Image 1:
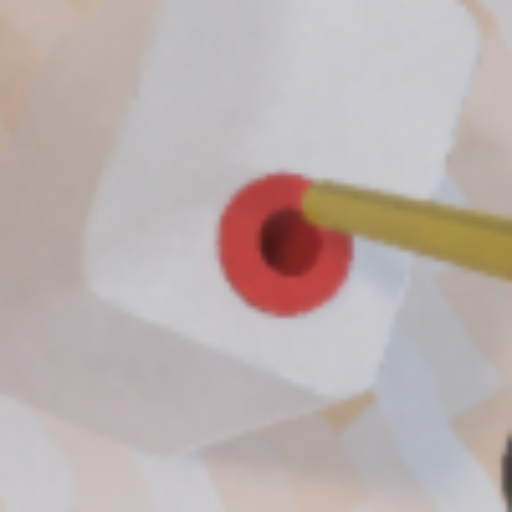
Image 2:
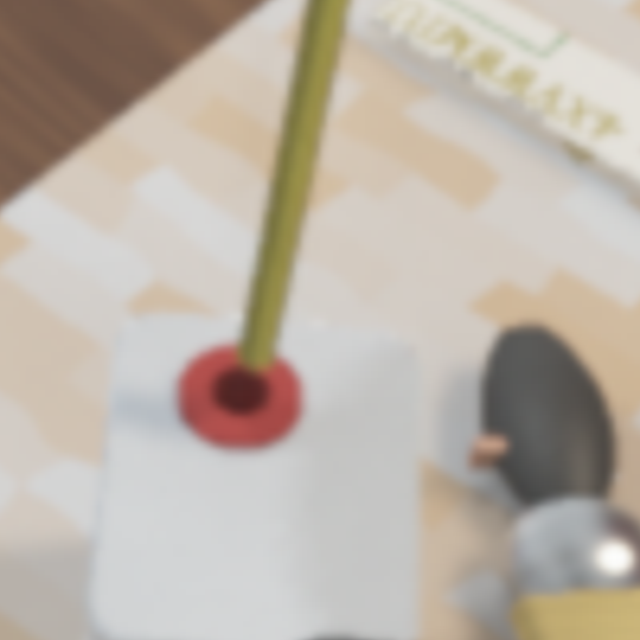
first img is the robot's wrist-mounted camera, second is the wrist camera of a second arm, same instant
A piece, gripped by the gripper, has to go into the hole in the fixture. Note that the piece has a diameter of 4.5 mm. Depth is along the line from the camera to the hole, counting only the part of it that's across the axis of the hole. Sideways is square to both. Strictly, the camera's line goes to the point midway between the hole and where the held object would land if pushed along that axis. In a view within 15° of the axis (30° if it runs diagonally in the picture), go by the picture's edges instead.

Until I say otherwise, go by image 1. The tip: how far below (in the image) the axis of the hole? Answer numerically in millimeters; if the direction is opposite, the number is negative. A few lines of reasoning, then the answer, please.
Tip at [324, 202], hole at [290, 242]
Gap along the axis ≈ 8.7 mm
Pushed straight in, it lands at [286, 223]
Its miss has a component of 18.6 px toward the top of the picture
Scale that way ≈ 9.67 px/mm
Offset = 18.6 / 9.67 = 1.9 mm
=> -1.9
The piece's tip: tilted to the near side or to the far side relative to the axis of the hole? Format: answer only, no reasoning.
far side
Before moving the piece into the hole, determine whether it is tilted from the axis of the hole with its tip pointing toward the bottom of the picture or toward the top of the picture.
up
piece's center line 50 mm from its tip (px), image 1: [494, 245]
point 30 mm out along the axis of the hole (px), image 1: [437, 166]
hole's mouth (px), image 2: [240, 390]
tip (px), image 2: [255, 357]
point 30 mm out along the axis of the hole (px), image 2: [263, 218]
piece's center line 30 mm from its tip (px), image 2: [305, 113]
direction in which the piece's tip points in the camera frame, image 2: [-0.07, 0.82, 0.57]
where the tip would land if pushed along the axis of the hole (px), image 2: [248, 403]
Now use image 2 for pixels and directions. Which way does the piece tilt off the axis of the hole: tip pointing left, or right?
left
